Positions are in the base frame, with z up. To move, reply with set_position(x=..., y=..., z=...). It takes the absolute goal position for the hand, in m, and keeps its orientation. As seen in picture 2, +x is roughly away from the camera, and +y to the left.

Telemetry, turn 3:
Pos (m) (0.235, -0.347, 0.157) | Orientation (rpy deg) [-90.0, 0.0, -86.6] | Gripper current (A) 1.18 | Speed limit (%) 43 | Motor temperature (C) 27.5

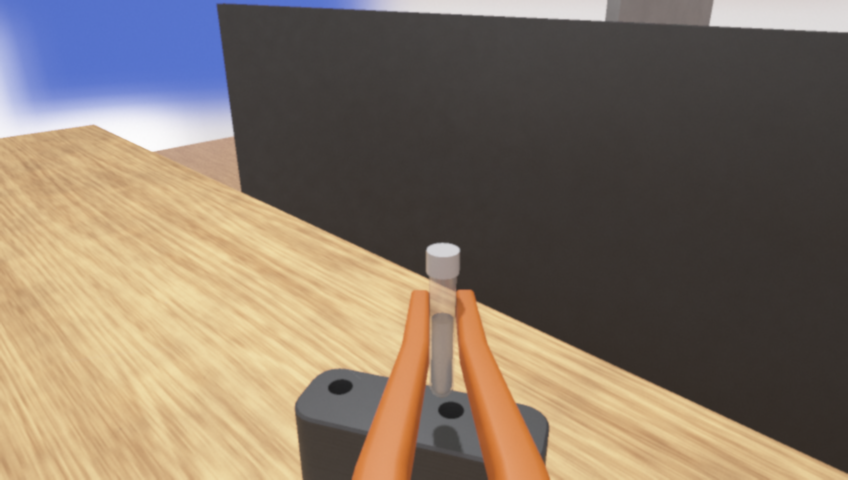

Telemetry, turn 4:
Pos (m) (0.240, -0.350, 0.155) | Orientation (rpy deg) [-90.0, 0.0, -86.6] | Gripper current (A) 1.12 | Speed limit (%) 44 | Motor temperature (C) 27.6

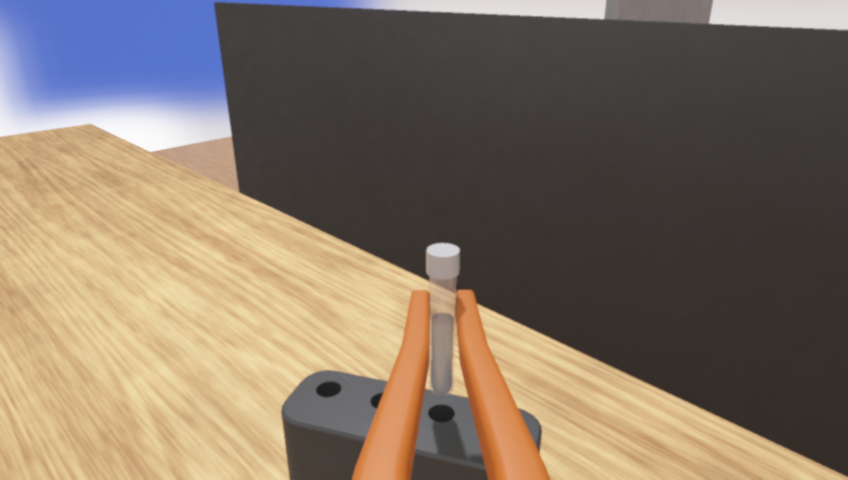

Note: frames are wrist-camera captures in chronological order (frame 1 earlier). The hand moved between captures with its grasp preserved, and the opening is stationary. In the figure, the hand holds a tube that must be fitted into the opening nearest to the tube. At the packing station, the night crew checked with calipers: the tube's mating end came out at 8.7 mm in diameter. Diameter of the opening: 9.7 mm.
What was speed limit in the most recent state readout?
44%
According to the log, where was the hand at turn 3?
(0.235, -0.347, 0.157)
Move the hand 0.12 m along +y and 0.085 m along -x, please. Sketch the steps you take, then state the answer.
Now at (0.240, -0.350, 0.155)
Move by (-0.085, 0.120, 0.000)
x: 0.240 - 0.085 = 0.155
y: -0.350 + 0.120 = -0.230
z: 0.155 + 0.000 = 0.155
Final answer: set_position(x=0.155, y=-0.230, z=0.155)
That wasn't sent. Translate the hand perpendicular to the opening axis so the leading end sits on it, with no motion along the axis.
set_position(x=0.240, y=-0.350, z=0.155)
